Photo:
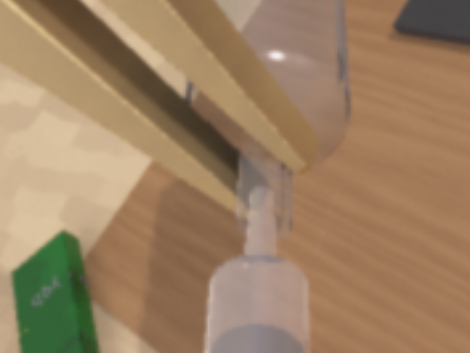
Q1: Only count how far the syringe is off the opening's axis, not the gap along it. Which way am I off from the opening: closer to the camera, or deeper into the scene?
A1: Closer to the camera.
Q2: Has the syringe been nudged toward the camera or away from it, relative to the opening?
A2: Toward it
